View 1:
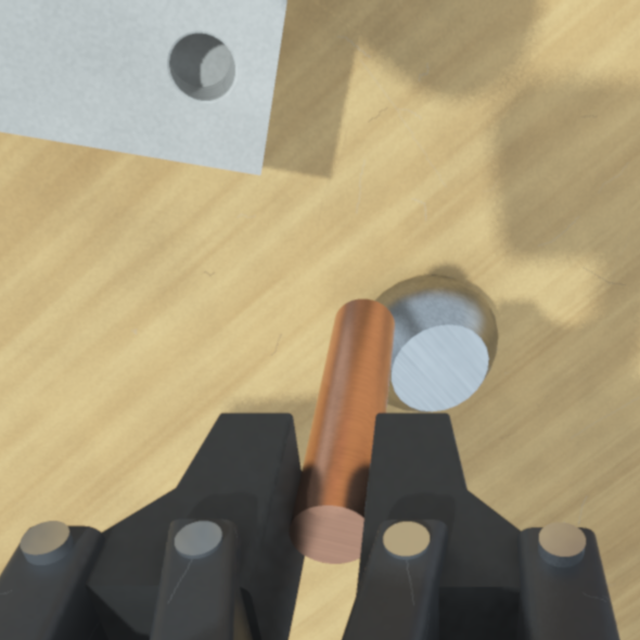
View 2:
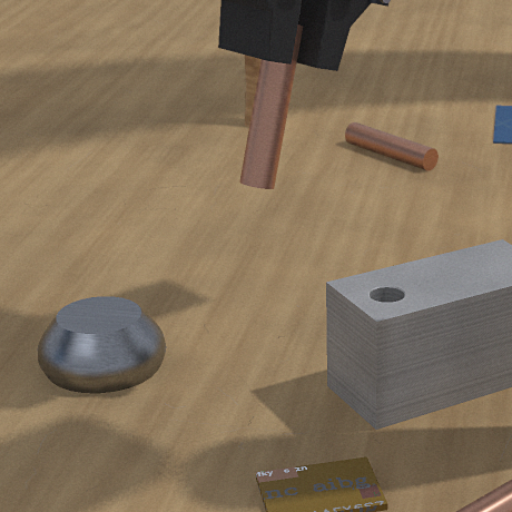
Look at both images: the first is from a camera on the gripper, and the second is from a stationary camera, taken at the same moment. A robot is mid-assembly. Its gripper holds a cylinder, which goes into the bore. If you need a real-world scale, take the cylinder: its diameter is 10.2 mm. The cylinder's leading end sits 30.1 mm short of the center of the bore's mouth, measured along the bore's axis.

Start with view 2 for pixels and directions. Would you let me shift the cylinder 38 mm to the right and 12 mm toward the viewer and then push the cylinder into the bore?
No. Swing the cylinder's tail end 11.1 degrees to the left and 13.6 degrees toward the viewer, pivoting on its tip. Then make that move, and slide it straight in.
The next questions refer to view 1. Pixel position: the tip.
(364, 325)
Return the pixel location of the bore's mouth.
(203, 68)
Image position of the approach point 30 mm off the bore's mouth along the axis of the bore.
(216, 119)
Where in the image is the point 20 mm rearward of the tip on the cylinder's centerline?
(353, 396)
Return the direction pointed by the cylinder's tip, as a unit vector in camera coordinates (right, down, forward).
[0.01, -0.62, 0.79]
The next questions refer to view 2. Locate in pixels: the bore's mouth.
(387, 293)
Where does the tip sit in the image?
(256, 185)
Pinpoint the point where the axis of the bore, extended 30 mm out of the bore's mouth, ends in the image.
(387, 201)
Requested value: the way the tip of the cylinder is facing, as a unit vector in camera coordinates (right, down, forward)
[-0.21, 0.96, 0.19]
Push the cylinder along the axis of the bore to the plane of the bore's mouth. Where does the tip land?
(260, 277)
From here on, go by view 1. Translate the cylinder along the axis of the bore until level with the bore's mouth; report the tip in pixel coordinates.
(331, 252)
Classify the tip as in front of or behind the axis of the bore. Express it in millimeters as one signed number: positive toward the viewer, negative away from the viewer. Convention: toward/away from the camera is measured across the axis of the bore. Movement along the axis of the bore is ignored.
-39
